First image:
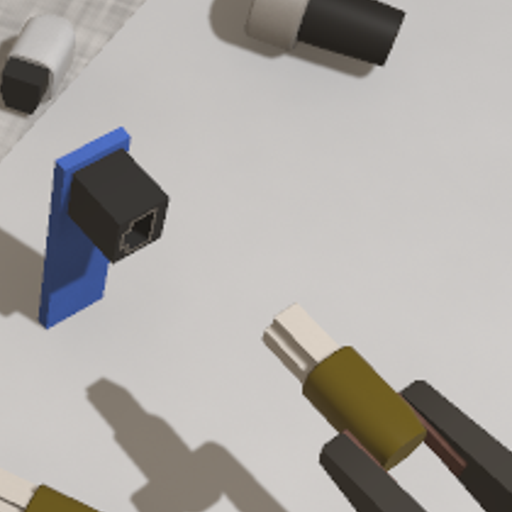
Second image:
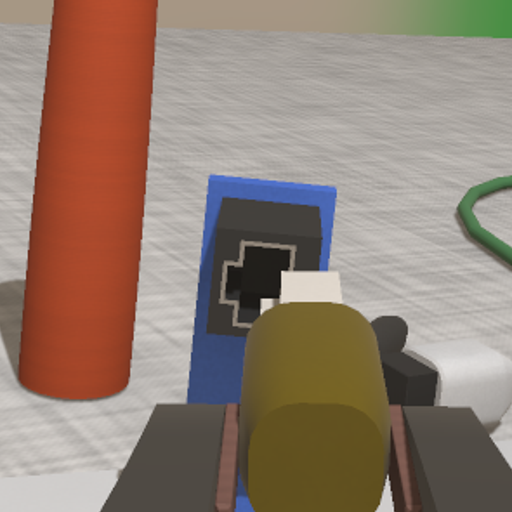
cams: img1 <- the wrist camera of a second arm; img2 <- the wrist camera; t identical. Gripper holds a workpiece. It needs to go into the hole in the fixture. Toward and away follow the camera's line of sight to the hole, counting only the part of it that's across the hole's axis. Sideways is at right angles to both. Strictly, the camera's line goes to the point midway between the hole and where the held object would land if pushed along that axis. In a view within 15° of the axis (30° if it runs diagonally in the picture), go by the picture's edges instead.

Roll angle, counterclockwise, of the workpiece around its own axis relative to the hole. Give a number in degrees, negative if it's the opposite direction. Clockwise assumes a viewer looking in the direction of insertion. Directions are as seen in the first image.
+4.9
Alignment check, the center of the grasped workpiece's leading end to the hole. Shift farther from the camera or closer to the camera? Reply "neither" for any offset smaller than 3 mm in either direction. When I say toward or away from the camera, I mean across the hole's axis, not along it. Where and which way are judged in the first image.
Farther
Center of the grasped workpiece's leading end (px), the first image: (281, 322)
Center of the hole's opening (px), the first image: (140, 231)
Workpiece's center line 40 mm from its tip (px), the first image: (403, 451)
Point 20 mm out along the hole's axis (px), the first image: (191, 286)
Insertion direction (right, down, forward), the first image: [-0.57, -0.70, 0.43]
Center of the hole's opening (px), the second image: (264, 286)
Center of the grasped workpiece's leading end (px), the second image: (308, 319)
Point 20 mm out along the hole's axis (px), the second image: (261, 331)
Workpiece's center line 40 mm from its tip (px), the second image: (315, 468)
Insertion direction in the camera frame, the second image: [-0.03, -0.15, 0.99]
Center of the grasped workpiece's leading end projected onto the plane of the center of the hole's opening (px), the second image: (304, 222)
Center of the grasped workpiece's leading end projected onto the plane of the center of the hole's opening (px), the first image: (161, 197)
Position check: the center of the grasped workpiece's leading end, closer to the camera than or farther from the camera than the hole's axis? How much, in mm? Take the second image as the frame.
Closer, 10 mm
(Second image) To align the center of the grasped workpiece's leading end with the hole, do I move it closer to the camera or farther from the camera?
Farther
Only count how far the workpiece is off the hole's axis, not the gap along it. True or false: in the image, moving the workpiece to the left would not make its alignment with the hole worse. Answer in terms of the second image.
True
